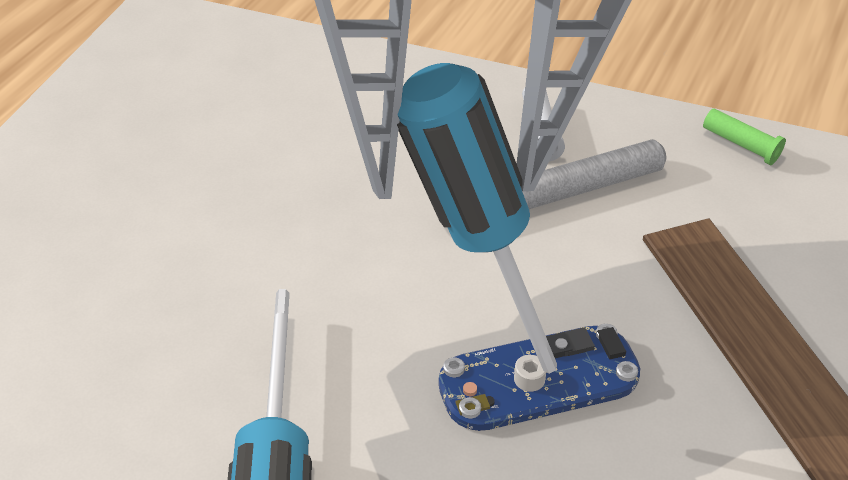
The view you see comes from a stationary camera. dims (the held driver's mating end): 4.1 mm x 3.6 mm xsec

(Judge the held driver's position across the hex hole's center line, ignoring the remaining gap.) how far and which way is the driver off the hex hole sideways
5.4 mm right
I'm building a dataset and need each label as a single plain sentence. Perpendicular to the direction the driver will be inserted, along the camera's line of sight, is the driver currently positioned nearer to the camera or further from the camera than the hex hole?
It is positioned nearer to the camera.
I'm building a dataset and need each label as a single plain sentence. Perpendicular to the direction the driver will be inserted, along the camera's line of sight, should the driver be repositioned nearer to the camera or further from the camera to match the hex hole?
It should be repositioned further from the camera.
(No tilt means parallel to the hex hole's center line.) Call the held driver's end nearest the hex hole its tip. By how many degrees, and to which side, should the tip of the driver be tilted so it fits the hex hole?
20° to the left
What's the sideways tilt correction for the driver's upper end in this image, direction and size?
Right, 20°
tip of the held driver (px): (550, 368)
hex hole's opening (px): (531, 366)
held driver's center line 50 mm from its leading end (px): (495, 235)
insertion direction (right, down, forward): [-0.01, 0.71, 0.70]
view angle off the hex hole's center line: 39°
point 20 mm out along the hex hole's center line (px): (536, 319)
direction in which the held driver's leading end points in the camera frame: [0.34, 0.71, 0.62]
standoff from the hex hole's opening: 13.5 mm
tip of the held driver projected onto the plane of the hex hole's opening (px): (546, 398)
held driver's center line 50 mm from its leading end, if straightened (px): (568, 236)
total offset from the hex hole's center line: 12.1 mm
